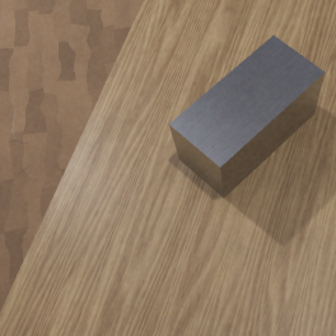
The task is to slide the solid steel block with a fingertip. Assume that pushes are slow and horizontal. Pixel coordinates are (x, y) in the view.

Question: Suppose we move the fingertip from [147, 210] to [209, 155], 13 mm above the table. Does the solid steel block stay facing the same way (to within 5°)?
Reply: Yes
